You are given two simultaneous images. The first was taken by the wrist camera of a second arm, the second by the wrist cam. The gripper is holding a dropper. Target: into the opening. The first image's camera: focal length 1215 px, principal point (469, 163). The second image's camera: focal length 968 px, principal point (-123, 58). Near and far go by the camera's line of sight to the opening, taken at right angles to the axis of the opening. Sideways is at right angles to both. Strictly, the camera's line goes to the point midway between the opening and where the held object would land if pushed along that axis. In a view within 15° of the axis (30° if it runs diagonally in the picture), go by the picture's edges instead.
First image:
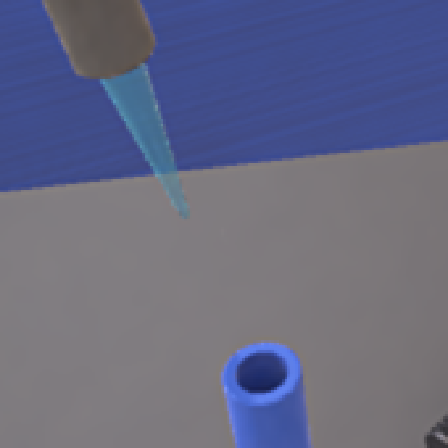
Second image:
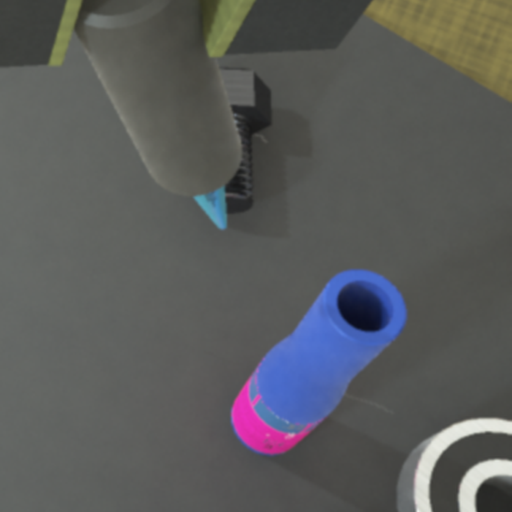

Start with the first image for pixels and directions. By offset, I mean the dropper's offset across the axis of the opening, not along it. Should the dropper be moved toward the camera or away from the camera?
toward the camera
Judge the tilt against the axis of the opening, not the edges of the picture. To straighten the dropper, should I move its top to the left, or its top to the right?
Top to the right
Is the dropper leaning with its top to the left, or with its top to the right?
Top to the left
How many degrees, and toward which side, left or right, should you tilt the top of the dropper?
10 degrees, right
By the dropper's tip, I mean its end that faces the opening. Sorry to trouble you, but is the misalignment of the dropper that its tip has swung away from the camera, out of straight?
No
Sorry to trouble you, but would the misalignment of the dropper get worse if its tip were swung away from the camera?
No
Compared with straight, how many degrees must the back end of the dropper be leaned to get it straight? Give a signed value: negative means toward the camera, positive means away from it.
-10°
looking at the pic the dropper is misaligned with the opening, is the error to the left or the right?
to the left
